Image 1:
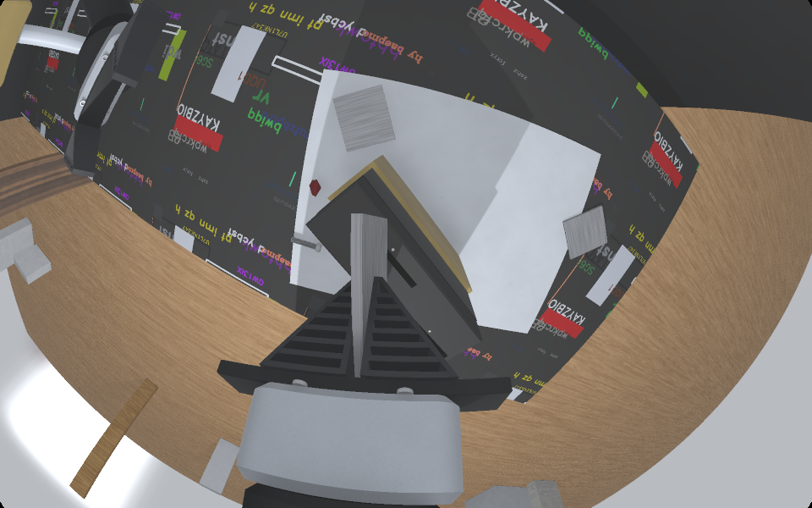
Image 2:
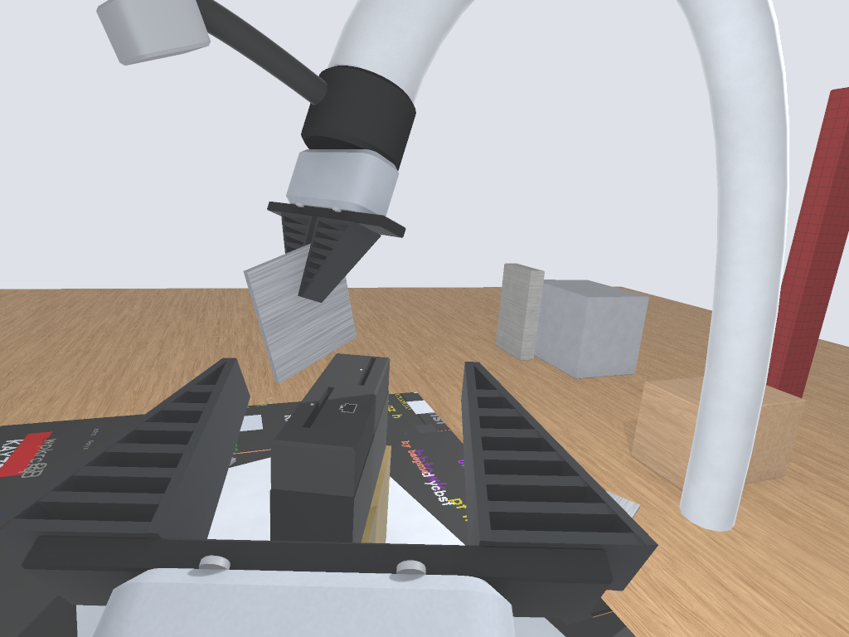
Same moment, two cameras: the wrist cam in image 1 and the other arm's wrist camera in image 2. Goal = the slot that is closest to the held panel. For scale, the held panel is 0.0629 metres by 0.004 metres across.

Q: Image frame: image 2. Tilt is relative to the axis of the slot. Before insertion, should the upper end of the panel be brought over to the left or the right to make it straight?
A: right

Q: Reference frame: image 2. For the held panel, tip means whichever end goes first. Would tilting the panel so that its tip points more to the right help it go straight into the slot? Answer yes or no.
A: no

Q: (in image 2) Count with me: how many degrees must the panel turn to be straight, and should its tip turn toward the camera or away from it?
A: 13 degrees, toward the camera.

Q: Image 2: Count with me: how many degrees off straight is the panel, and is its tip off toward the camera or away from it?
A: 13 degrees, away from the camera.

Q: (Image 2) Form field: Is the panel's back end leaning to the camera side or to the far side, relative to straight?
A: The back end leans 13° to the camera side.

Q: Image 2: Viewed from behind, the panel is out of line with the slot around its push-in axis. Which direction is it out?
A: Clockwise

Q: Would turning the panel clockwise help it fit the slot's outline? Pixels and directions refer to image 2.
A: No.

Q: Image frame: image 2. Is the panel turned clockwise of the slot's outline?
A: Yes.

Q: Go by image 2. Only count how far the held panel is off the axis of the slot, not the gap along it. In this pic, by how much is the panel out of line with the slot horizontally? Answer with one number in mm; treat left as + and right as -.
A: +1.4 mm

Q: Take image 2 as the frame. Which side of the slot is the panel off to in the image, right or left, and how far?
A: Left, 1.4 mm

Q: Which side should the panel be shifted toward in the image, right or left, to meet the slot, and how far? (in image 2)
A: Right, 1.4 mm
